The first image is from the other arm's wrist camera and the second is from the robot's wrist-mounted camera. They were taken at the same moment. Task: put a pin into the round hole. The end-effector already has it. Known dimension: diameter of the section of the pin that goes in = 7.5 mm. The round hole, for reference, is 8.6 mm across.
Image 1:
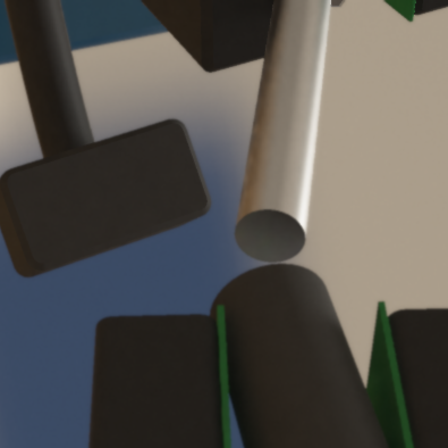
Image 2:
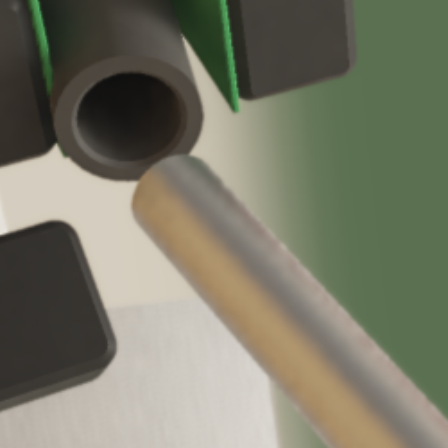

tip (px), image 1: (269, 236)
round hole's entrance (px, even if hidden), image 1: (269, 309)
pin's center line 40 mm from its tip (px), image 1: (299, 24)
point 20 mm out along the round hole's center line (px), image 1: (228, 186)
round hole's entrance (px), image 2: (130, 120)
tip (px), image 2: (173, 195)
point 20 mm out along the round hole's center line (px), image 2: (166, 267)
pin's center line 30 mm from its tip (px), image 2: (370, 415)
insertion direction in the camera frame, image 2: [-0.27, -0.68, 0.68]
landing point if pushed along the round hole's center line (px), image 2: (157, 135)
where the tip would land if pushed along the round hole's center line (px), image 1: (289, 292)
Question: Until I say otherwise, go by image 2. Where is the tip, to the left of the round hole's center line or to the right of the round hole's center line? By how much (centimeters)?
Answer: right, 0.2 cm
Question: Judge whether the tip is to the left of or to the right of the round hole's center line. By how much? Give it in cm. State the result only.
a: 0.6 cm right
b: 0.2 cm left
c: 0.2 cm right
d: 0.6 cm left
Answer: c
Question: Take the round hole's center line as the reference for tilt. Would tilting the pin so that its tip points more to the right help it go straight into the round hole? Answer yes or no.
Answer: yes
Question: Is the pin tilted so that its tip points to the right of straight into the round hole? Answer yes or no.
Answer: no
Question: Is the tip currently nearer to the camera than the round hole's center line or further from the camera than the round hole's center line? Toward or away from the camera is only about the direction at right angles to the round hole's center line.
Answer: further
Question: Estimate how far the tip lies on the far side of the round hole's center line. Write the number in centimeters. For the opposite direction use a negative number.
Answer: 0.2
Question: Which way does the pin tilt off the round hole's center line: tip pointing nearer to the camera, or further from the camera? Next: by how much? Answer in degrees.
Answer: nearer, 3°
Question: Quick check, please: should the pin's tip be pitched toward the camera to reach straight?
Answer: No
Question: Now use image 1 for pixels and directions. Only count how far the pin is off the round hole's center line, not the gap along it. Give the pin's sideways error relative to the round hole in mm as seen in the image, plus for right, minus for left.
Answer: +2 mm
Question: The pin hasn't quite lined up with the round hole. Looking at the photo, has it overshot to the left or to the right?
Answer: It has overshot to the right.
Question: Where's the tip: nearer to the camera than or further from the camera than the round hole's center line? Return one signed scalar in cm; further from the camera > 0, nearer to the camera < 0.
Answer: -0.1
